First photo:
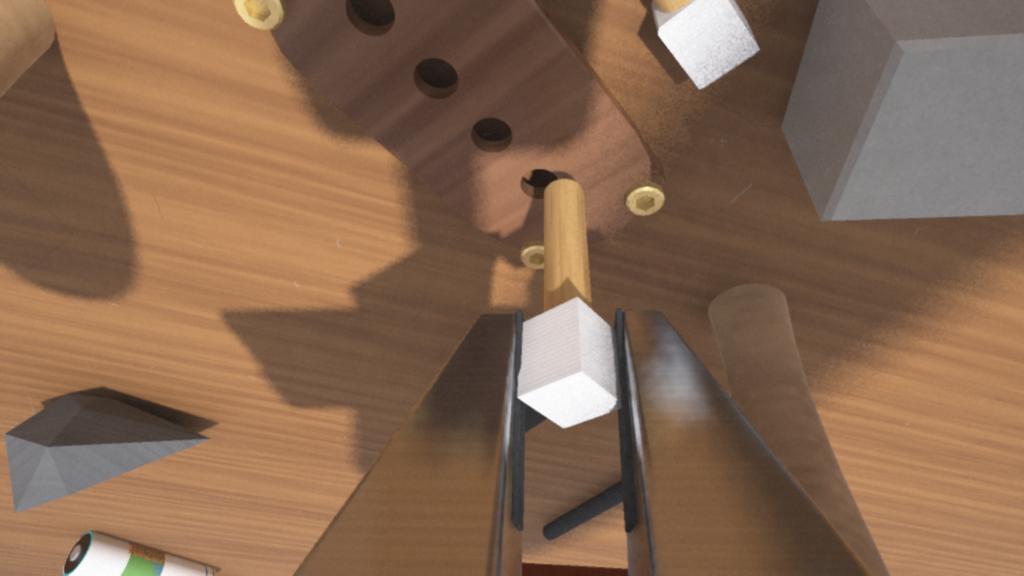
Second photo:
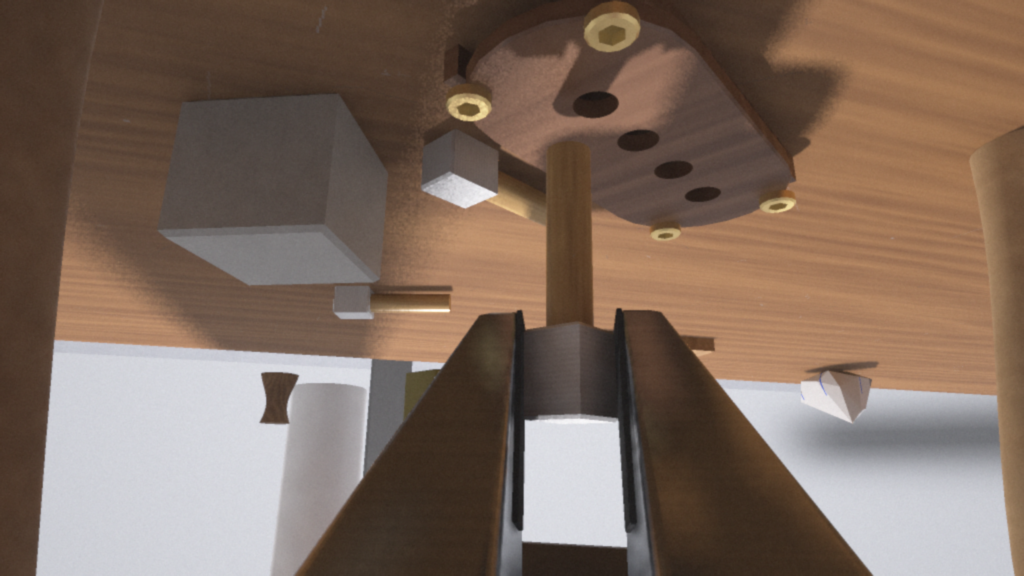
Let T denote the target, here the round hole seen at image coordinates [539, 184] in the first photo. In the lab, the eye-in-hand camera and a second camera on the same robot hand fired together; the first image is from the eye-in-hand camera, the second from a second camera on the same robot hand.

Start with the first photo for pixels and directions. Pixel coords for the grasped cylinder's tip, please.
(563, 194)
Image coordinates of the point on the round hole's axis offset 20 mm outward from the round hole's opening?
(537, 268)
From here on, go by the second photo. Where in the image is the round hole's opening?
(595, 105)
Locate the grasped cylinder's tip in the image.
(568, 152)
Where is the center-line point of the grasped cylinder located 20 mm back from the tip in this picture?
(569, 280)
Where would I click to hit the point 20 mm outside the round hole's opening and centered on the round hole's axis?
(600, 231)
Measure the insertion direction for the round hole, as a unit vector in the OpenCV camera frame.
[0.01, -0.96, 0.29]
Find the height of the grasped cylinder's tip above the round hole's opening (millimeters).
6.1
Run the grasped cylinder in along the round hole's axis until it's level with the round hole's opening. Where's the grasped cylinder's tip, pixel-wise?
(567, 116)
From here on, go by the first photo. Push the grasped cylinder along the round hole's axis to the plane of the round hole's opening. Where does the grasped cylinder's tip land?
(563, 171)
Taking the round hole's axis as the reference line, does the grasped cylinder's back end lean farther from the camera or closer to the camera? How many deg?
1 degree closer
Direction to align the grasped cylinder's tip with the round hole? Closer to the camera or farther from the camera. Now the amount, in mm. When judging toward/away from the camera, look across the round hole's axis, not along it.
2.8 mm farther
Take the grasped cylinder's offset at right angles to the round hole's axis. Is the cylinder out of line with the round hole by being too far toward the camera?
Yes
